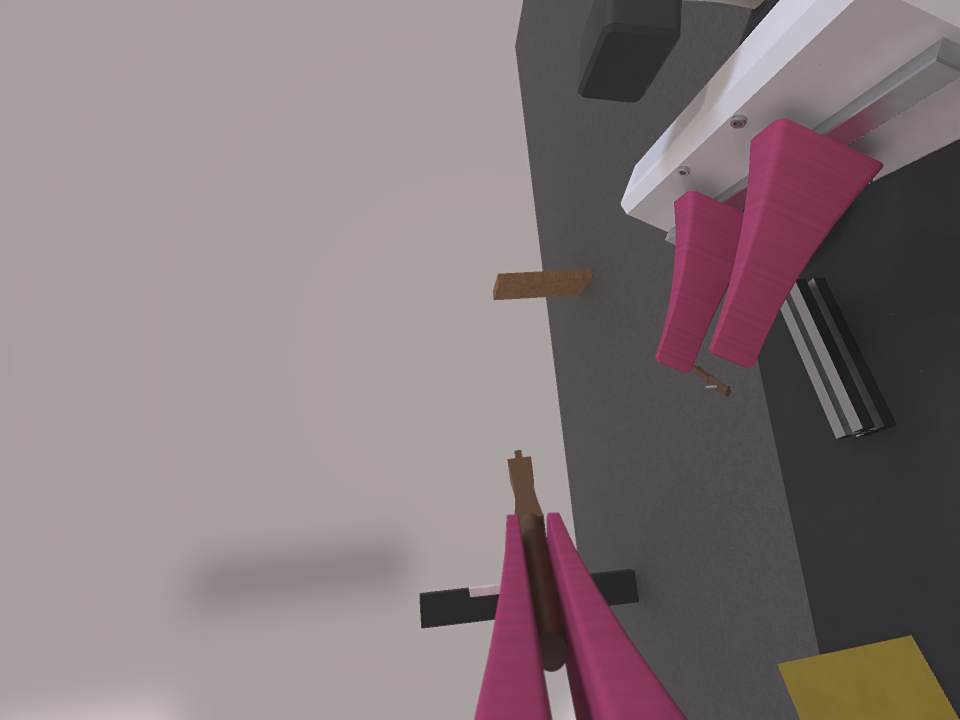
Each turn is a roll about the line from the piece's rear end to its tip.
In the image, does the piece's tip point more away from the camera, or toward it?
away
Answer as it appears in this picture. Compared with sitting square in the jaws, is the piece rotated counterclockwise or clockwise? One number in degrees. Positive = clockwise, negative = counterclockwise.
-5
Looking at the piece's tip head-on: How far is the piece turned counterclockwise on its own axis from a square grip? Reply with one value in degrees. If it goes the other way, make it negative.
-5
